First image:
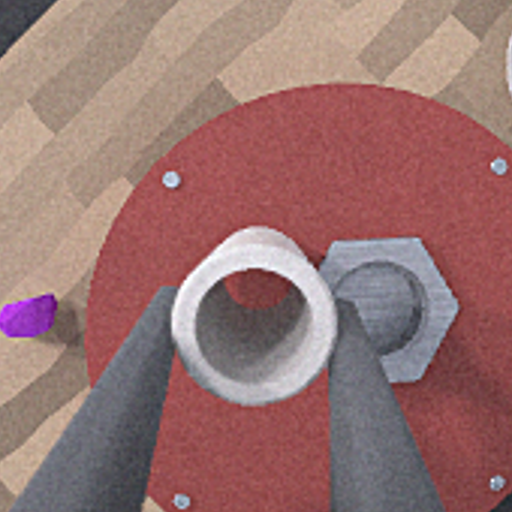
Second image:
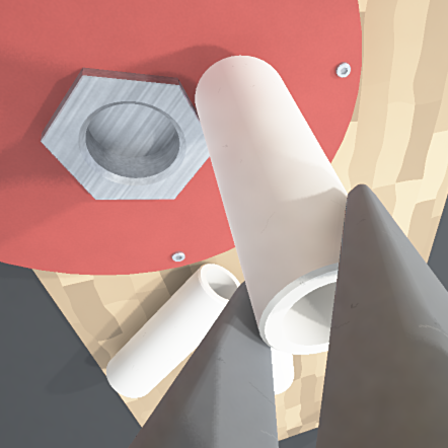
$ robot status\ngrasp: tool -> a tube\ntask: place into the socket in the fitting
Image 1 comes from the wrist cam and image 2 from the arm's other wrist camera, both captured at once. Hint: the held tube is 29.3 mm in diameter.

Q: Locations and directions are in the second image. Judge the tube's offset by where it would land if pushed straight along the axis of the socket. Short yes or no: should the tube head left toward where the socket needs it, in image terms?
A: Yes

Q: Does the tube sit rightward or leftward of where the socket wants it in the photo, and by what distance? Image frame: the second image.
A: Rightward, 37.1 mm

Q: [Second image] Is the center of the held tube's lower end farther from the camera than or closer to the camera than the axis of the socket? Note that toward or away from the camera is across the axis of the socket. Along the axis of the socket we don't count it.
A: closer

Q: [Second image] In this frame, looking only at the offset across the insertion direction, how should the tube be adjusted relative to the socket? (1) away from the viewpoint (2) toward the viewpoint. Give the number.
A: 1

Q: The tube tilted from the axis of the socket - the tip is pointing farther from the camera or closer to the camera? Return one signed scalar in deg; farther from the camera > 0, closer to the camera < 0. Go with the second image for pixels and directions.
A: 0.0

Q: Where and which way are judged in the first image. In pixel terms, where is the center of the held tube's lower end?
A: (258, 275)

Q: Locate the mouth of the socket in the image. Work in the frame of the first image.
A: (378, 313)

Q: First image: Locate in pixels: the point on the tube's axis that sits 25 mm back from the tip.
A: (257, 285)

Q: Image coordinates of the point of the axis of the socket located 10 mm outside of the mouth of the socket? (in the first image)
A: (383, 318)

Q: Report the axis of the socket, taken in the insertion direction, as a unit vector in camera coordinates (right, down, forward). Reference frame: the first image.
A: [0.08, 0.12, 0.99]

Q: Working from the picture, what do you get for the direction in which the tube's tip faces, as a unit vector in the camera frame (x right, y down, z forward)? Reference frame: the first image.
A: [0.08, 0.12, 0.99]

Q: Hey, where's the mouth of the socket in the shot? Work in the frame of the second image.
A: (134, 146)

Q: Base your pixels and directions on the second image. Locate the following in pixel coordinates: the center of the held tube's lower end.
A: (241, 100)

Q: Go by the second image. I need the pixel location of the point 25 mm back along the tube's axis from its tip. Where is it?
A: (259, 142)

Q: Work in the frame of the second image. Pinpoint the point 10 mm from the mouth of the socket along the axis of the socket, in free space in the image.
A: (136, 163)

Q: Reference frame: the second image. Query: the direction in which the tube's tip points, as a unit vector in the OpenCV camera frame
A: [-0.35, -0.69, 0.63]

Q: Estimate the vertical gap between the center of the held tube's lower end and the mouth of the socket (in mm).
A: 9.4

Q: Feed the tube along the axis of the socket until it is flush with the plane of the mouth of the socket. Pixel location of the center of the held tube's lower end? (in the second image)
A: (236, 86)

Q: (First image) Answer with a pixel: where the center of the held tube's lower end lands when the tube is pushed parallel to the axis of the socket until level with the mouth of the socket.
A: (258, 272)
